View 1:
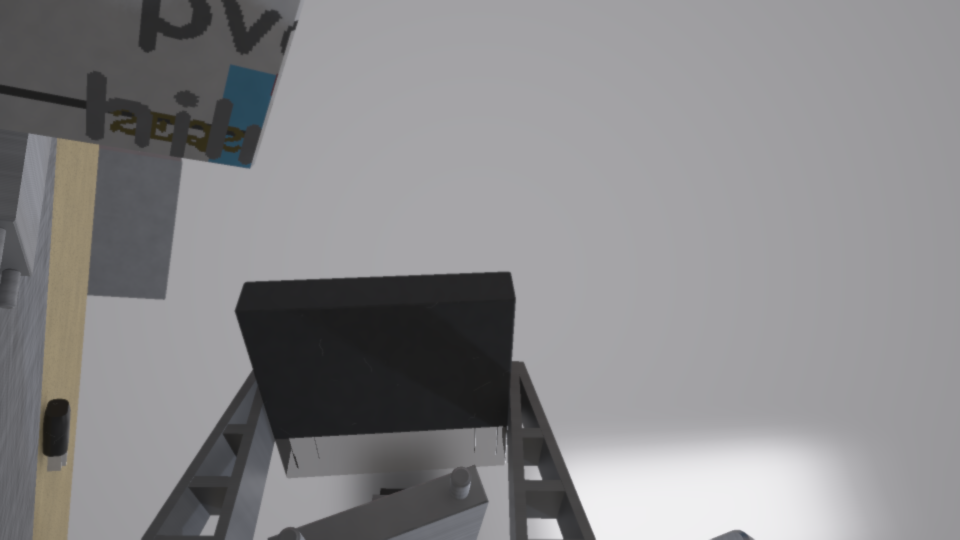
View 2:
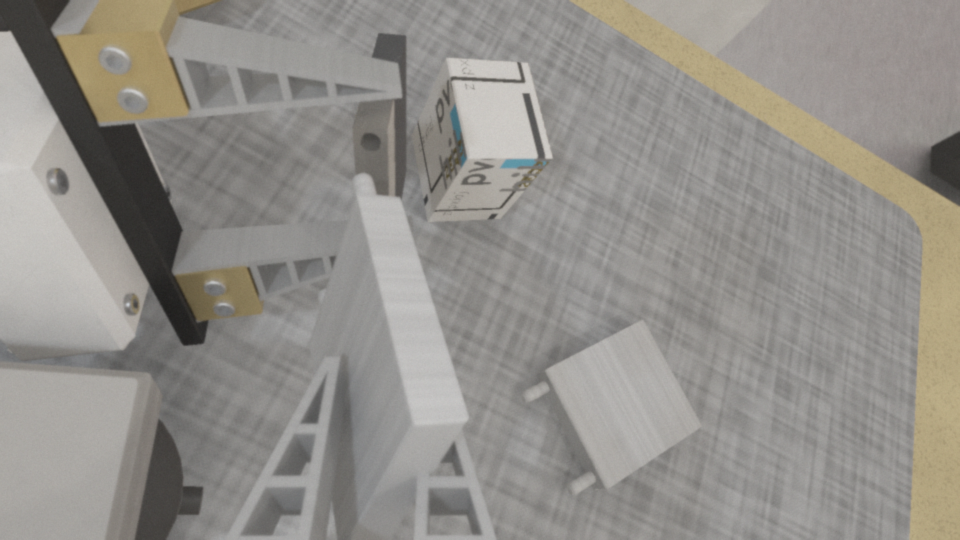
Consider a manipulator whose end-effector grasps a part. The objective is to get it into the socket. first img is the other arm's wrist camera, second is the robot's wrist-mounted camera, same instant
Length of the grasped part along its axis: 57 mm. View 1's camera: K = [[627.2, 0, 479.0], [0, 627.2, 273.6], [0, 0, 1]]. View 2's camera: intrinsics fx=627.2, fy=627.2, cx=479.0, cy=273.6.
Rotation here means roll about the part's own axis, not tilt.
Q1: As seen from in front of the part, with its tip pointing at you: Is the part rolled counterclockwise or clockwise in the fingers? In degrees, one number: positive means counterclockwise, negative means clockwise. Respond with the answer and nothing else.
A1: 20.2
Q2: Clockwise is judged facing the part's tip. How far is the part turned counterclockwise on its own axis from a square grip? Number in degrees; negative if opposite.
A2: 20.2
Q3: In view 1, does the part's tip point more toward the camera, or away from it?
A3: Toward
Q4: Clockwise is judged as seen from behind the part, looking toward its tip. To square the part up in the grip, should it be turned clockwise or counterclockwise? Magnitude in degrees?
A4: Counterclockwise, 20.2°
